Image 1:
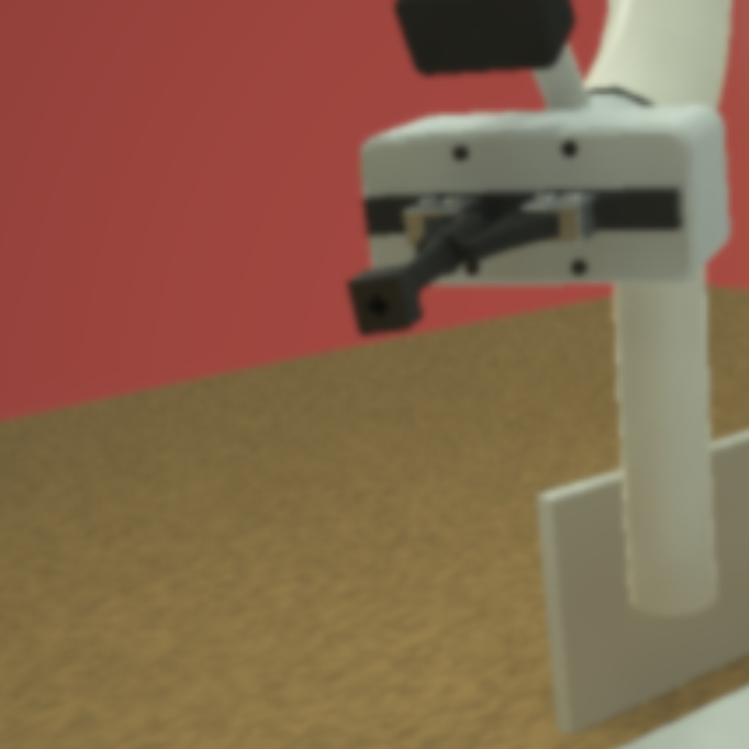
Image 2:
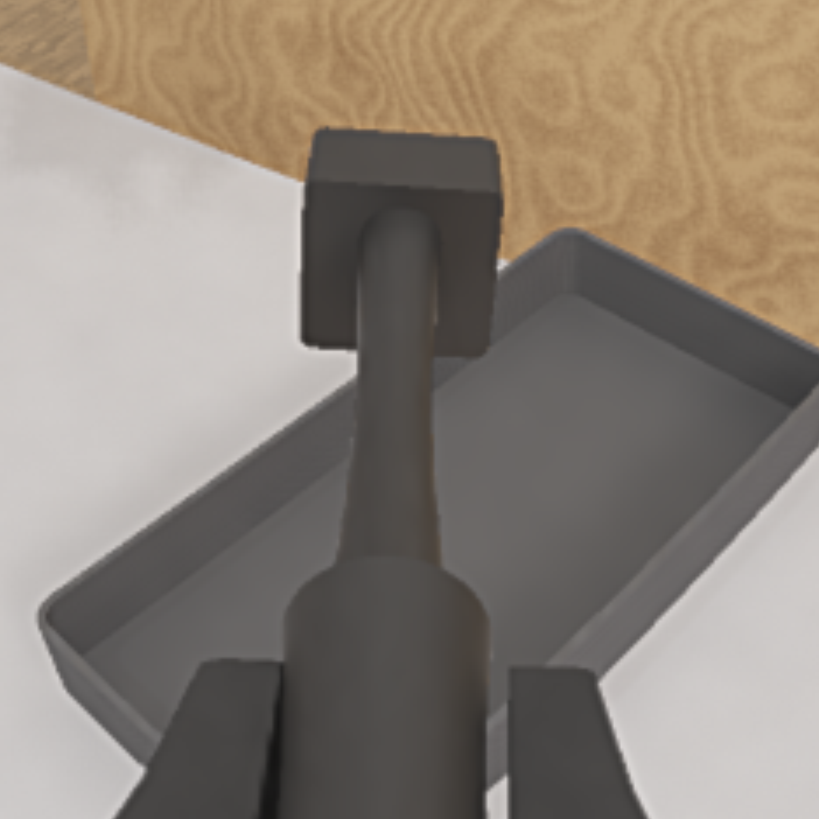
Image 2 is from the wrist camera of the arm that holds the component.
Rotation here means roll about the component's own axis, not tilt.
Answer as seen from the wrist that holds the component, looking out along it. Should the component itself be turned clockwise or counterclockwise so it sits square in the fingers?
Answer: Counterclockwise
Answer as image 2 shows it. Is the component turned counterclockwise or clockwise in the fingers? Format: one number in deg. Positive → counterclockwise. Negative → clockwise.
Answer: -6
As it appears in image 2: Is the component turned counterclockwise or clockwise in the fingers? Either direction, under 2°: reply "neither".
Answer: Clockwise
